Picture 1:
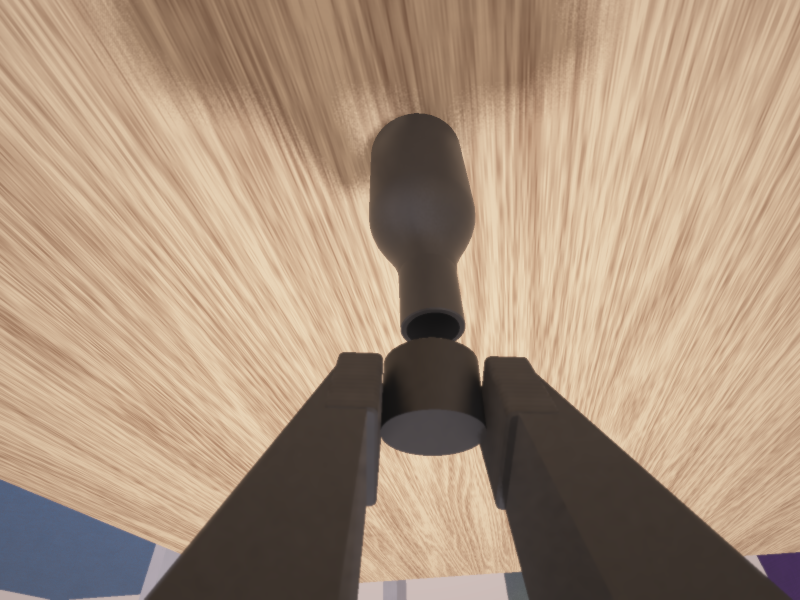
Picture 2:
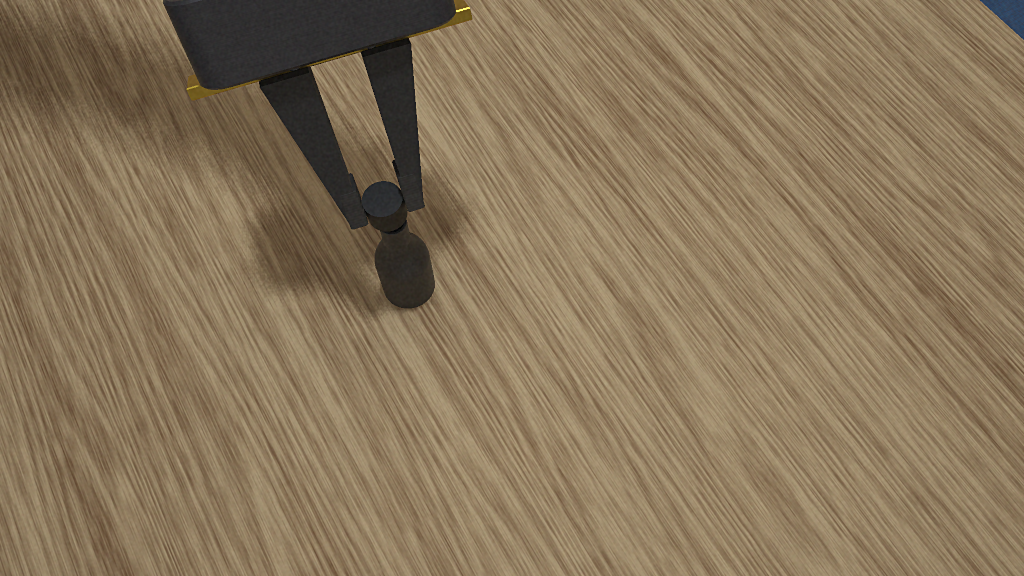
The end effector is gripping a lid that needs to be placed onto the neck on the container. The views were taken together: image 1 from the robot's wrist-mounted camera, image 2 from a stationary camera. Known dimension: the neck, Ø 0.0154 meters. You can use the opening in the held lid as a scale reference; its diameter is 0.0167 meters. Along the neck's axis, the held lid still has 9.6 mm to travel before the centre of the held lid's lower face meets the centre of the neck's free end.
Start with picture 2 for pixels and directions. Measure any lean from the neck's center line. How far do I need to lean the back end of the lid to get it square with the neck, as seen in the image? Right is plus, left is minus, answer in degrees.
2.5°
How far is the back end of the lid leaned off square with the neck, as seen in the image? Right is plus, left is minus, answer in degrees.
-2.5°
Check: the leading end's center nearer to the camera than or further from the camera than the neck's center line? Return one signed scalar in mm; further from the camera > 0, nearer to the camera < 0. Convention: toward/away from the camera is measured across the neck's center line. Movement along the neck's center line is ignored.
-0.4
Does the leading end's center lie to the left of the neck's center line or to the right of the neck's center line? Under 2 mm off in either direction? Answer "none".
none
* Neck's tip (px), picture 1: [433, 329]
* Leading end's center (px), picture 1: [430, 365]
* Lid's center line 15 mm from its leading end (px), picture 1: [432, 429]
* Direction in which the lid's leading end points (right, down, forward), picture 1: [0.02, -0.74, 0.67]
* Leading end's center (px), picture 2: [387, 214]
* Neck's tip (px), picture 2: [392, 222]
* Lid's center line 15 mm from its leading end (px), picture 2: [382, 200]
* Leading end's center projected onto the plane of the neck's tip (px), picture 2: [390, 223]
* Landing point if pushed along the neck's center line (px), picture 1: [427, 330]
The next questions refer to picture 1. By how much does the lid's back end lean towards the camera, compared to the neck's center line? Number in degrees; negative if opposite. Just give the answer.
-0.4
